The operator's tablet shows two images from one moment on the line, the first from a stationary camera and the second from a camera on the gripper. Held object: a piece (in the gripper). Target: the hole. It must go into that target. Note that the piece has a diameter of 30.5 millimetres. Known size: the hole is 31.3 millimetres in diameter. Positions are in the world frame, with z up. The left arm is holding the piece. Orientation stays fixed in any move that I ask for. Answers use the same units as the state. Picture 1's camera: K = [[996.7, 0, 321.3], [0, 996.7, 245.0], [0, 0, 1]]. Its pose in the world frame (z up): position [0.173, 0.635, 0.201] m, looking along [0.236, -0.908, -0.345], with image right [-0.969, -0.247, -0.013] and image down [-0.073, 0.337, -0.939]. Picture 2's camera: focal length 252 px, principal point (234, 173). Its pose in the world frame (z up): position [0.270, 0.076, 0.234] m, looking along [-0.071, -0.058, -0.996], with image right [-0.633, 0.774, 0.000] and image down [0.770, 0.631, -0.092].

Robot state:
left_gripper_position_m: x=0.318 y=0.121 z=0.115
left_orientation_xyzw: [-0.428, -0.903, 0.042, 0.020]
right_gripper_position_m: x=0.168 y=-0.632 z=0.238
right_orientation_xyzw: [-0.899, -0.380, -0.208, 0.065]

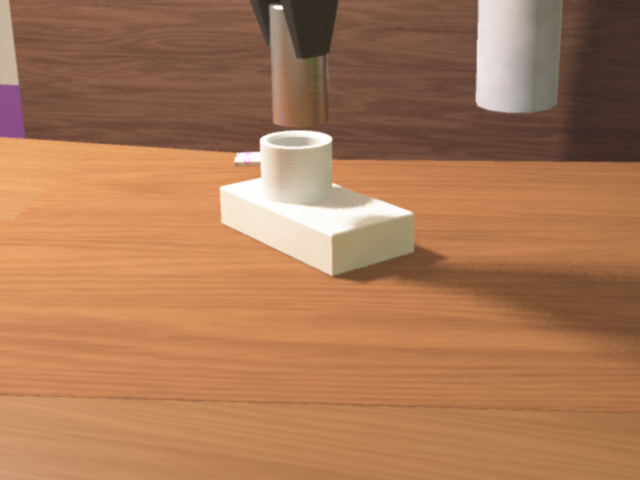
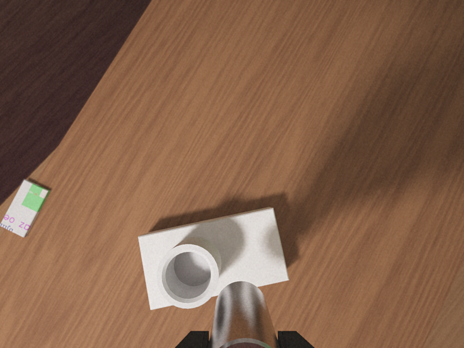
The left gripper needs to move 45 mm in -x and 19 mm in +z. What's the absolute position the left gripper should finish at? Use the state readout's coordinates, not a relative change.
x=0.273 y=0.121 z=0.134
